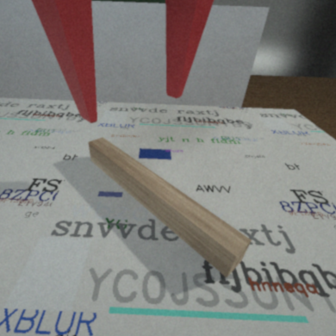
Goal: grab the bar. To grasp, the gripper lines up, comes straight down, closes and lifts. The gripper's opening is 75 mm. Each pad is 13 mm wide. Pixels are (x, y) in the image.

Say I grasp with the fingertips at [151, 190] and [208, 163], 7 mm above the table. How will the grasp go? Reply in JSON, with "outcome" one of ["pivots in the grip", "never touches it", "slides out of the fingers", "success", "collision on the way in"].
{"outcome": "collision on the way in"}
